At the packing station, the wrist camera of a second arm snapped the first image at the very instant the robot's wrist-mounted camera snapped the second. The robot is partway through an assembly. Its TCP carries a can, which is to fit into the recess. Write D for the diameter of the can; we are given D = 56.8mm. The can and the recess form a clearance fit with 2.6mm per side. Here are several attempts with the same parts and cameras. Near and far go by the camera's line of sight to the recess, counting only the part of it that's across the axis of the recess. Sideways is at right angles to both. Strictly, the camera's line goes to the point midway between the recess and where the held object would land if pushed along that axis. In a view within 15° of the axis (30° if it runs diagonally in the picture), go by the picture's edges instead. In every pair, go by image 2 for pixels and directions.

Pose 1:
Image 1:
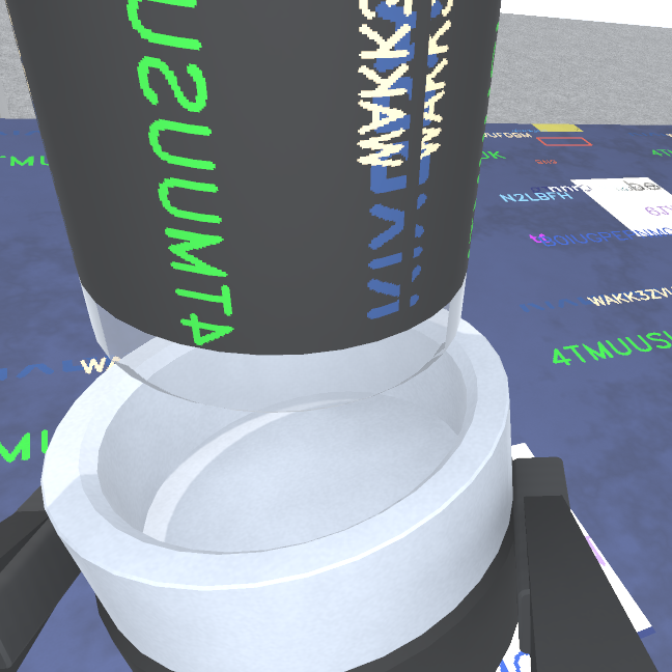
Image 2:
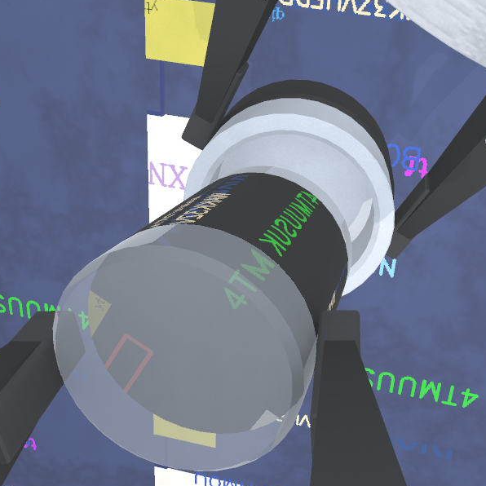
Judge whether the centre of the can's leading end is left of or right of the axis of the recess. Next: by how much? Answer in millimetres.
left, 3.8 mm
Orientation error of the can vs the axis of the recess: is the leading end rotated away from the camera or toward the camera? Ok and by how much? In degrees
away, 4°
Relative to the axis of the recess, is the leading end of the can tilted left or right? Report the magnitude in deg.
right, 9°

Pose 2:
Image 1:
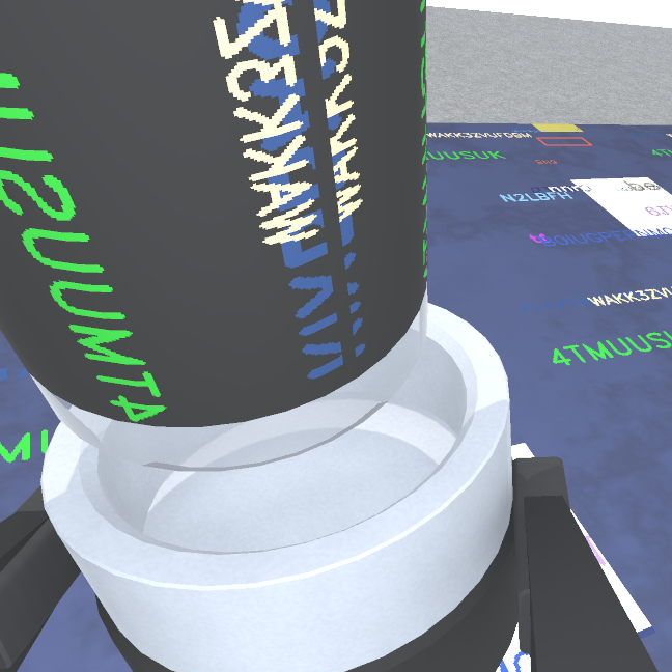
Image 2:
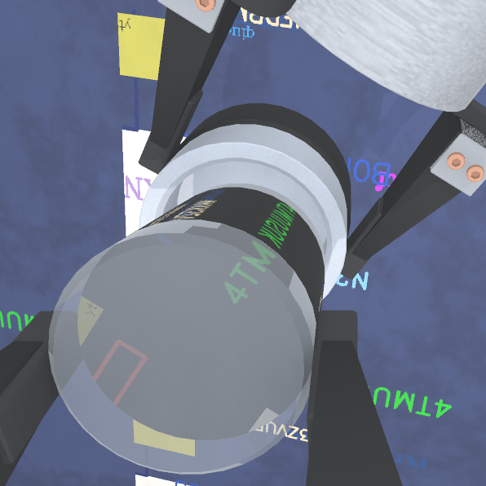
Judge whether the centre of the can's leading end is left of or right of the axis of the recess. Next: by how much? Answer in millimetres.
right, 2.7 mm
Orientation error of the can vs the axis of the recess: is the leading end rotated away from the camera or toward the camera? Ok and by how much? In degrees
away, 12°
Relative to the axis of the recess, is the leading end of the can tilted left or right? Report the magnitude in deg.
right, 4°

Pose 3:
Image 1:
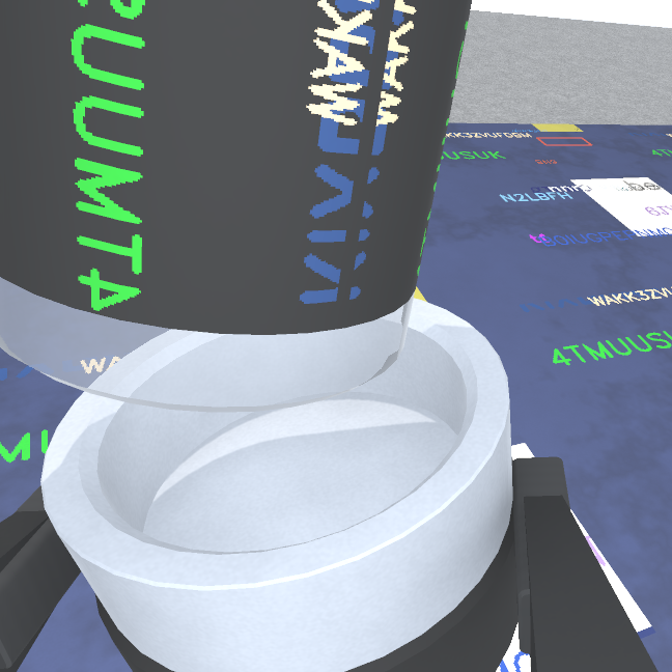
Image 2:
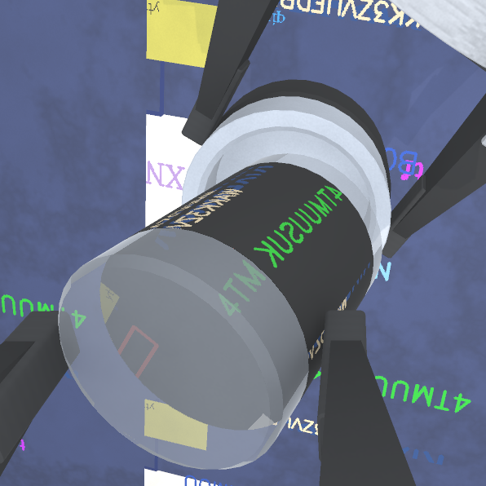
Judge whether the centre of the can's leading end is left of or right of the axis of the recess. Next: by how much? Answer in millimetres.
right, 6.7 mm
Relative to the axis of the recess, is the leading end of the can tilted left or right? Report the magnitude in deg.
right, 18°
